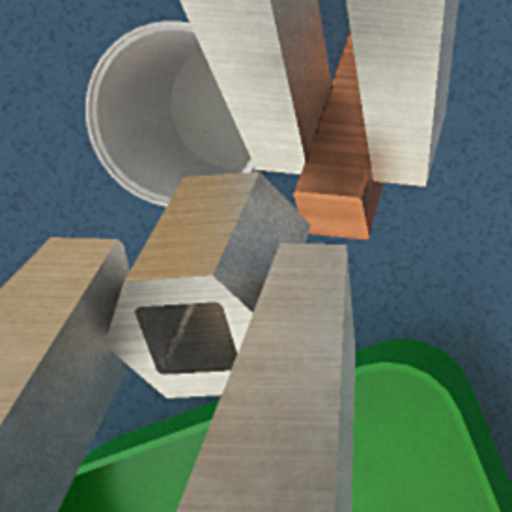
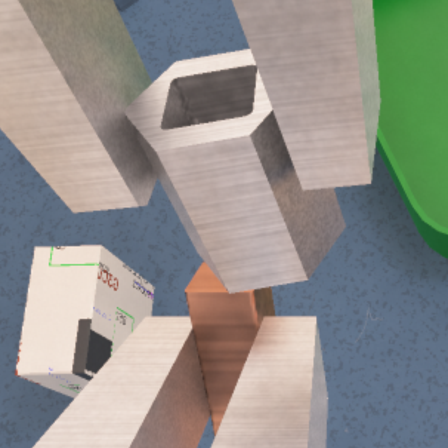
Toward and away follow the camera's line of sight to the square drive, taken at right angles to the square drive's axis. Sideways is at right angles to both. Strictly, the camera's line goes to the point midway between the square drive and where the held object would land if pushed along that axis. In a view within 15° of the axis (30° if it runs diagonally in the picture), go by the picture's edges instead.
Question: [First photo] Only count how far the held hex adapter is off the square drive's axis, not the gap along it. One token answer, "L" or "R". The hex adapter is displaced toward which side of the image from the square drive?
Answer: L
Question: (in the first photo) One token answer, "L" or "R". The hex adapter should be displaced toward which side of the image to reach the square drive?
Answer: R
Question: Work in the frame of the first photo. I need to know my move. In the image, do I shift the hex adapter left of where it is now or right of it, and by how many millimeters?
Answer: Right of it, 11.1 mm
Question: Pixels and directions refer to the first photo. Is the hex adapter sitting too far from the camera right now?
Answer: No
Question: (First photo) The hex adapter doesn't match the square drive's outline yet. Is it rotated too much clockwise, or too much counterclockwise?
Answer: It's rotated too much counterclockwise.
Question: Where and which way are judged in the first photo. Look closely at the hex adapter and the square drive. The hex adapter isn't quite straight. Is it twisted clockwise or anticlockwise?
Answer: anticlockwise
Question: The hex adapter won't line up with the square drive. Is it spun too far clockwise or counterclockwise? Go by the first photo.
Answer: It's spun 6° too far counterclockwise.
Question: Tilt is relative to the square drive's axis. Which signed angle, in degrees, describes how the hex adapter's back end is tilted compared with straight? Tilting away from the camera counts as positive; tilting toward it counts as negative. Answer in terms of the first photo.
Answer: -20°
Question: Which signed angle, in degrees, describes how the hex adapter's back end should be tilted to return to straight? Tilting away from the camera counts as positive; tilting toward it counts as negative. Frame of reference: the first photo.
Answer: +20°
